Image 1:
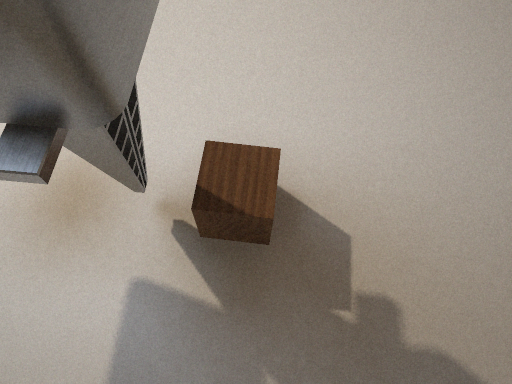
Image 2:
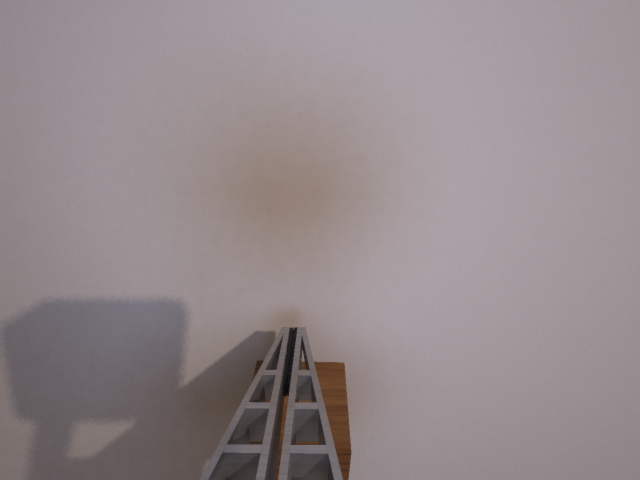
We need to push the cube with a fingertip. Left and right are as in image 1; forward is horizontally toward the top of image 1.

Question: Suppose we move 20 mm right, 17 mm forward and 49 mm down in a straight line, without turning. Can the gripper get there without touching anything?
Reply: No.
